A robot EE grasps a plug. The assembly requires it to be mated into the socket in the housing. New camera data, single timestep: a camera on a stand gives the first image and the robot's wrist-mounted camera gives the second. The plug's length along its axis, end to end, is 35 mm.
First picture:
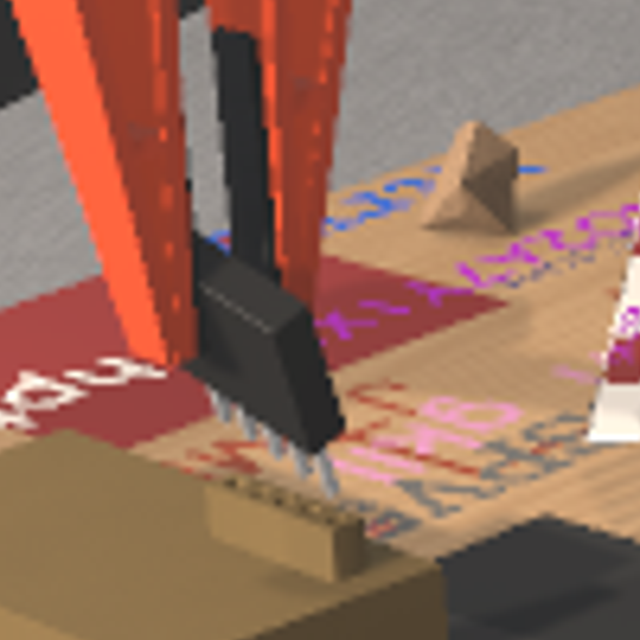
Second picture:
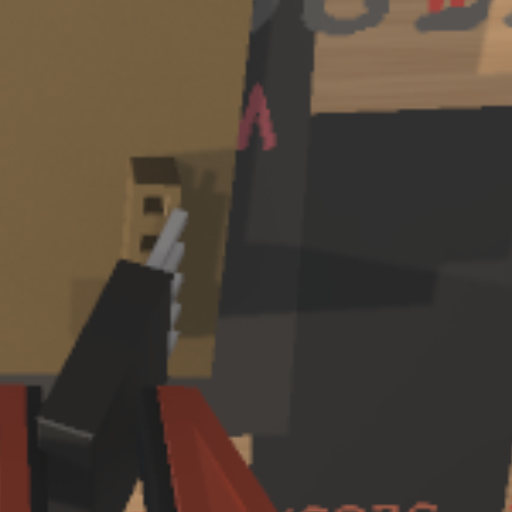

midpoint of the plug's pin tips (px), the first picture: (279, 454)
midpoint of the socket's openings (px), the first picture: (283, 500)
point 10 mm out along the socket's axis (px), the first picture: (276, 425)
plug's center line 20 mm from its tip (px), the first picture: (244, 350)
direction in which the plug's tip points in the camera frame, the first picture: [0.22, 0.71, 0.67]
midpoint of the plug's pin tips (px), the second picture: (176, 277)
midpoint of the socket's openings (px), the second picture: (149, 281)
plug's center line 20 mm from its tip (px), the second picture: (115, 402)
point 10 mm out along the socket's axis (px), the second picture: (156, 325)
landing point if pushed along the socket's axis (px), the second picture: (172, 257)
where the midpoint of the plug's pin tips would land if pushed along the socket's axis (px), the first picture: (282, 488)
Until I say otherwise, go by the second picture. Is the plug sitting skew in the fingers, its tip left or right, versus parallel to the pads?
right
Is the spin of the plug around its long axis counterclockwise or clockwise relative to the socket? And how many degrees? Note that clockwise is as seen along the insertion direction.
0 degrees
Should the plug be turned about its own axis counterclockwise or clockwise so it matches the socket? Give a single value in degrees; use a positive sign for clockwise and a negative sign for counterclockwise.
0
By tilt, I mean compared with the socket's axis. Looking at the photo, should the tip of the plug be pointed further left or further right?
It should be pointed further left.
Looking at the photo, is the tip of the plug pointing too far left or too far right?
It's pointing too far right.
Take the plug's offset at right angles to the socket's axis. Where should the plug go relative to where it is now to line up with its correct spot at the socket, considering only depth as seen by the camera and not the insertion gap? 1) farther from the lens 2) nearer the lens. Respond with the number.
1
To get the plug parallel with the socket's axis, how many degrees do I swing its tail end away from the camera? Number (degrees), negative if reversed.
-12
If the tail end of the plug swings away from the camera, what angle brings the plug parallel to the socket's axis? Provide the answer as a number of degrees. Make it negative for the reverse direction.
-12
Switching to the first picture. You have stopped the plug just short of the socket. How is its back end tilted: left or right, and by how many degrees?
Left, 9°
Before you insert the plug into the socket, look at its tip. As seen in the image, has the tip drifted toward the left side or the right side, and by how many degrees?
The right side, 9 degrees
